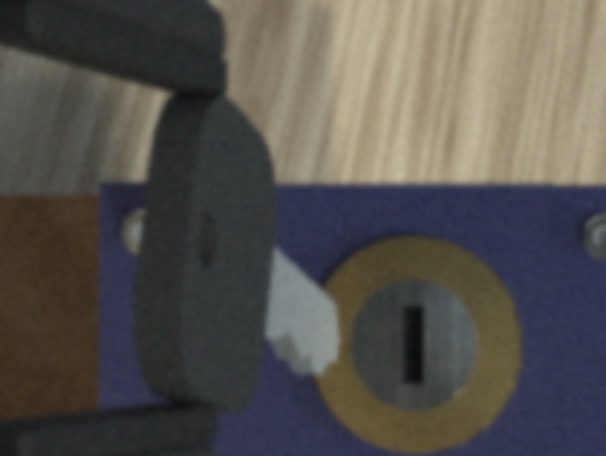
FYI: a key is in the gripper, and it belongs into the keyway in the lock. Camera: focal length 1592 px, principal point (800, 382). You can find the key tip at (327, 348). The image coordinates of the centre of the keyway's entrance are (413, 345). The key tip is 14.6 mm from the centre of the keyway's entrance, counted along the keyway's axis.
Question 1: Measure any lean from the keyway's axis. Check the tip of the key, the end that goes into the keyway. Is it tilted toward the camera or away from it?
Away from it
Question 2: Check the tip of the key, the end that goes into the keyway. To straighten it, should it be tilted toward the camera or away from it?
Toward the camera
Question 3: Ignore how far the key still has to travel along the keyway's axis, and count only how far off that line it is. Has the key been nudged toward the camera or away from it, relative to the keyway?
Away from it
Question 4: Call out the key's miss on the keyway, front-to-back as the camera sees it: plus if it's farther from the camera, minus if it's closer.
+3.0 mm
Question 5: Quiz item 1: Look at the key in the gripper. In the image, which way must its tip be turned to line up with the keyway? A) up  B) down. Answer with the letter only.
A
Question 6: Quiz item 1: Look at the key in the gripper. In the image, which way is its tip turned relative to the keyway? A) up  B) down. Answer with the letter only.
B
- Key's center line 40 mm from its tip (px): (203, 252)
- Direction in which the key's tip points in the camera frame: [-0.08, 0.15, 0.99]
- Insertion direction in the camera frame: [0.12, -0.04, 0.99]
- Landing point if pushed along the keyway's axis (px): (385, 345)
